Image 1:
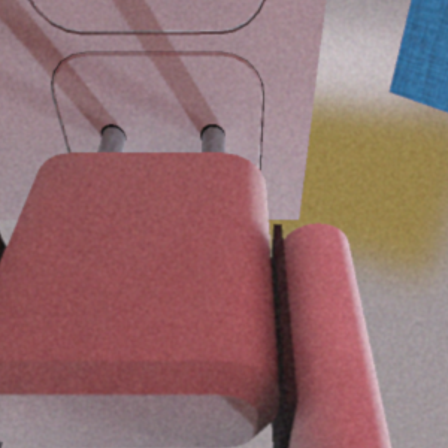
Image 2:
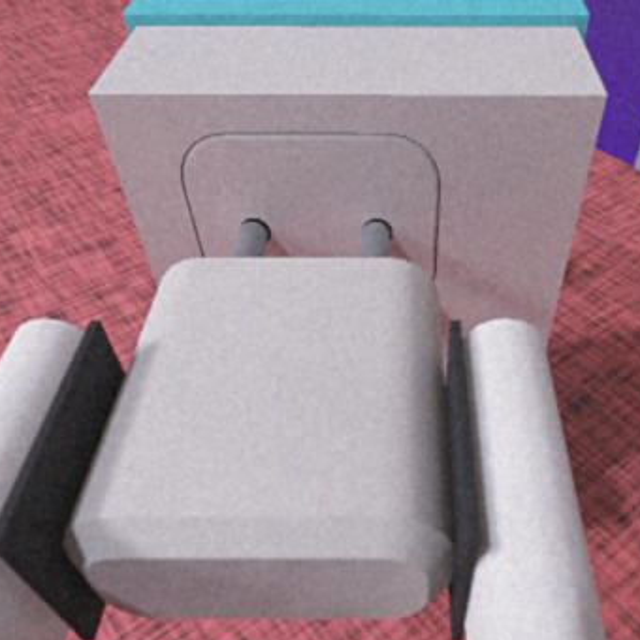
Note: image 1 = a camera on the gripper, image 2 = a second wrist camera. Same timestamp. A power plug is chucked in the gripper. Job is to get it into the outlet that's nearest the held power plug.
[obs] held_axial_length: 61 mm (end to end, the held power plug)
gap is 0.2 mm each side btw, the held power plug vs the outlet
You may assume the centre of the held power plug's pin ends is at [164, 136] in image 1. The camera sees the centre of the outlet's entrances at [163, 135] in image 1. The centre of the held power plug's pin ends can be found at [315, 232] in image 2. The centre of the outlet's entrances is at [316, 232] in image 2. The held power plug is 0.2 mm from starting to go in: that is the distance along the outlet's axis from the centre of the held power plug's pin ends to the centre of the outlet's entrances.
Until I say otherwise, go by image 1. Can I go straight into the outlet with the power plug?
Yes. It's lined up and straight, so push it straight in.
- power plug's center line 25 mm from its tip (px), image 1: [150, 221]
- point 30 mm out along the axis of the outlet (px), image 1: [146, 241]
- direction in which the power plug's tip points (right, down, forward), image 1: [0.00, -0.78, 0.63]
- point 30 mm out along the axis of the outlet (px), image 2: [296, 366]
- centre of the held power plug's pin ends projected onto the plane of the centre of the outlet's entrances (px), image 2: [315, 231]
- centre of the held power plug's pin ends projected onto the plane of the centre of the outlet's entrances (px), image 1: [164, 136]
